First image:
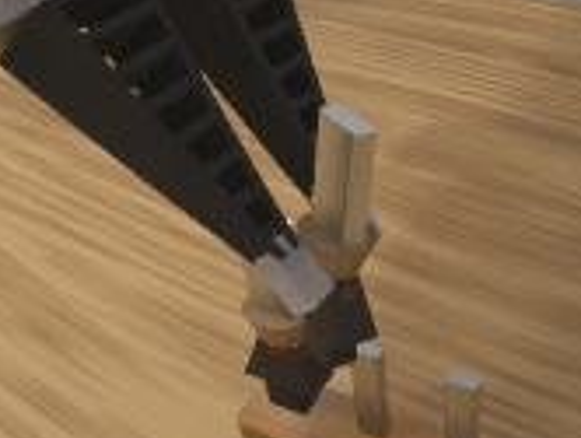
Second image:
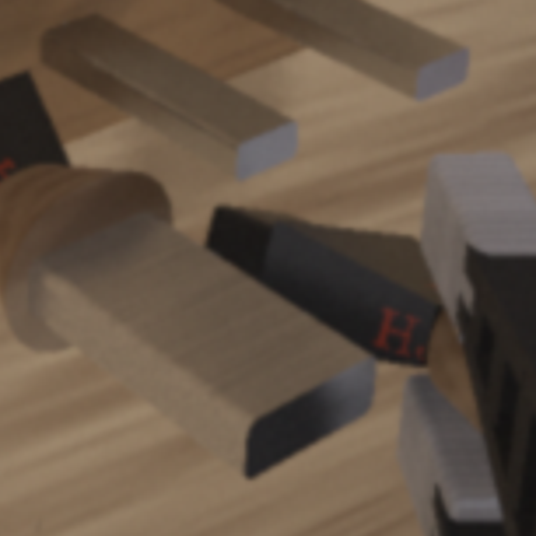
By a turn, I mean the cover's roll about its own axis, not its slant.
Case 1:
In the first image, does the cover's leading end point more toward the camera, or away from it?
Away
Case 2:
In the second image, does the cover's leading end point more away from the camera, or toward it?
Away
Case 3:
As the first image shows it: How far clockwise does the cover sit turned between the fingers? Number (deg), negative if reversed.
+27
